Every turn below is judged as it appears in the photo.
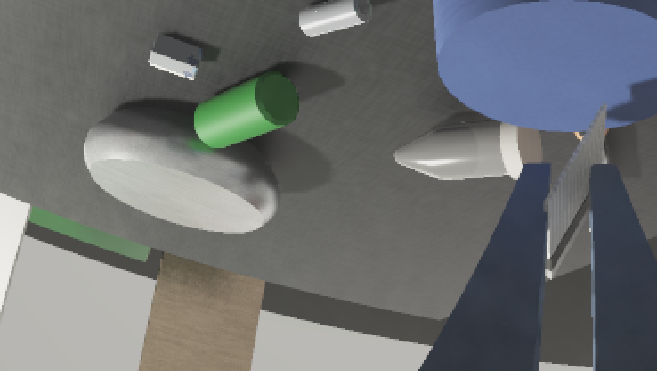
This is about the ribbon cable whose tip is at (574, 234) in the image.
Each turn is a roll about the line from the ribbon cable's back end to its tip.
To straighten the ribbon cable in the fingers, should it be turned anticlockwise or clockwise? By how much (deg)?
anticlockwise, 26°
